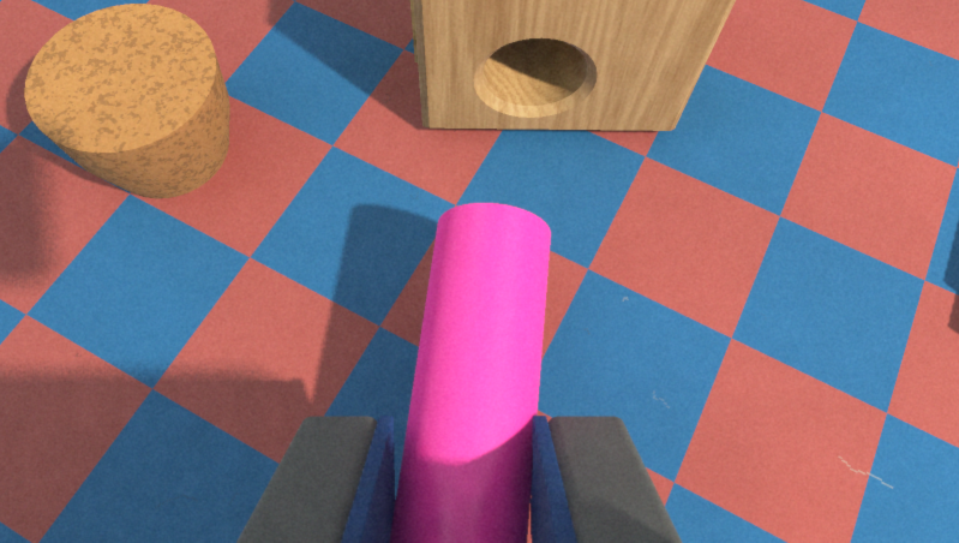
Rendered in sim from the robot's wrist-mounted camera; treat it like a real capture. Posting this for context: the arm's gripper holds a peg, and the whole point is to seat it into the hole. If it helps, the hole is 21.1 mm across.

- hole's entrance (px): (535, 80)
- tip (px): (494, 230)
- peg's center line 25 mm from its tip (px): (478, 368)
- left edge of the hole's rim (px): (482, 83)
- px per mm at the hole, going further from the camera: 3.2
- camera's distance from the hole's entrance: 14.7 cm
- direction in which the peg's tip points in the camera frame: [0.11, -0.90, 0.42]
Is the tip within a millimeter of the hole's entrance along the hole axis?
no
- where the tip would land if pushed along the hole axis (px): (491, 71)
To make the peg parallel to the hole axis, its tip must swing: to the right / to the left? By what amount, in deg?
7° left
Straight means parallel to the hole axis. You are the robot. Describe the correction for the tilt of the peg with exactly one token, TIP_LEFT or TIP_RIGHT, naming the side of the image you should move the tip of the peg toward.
TIP_LEFT
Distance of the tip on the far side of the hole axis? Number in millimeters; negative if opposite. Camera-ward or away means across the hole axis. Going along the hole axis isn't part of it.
-3.4
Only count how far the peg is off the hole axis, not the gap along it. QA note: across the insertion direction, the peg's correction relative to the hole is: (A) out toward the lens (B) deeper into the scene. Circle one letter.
B
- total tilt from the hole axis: 7°
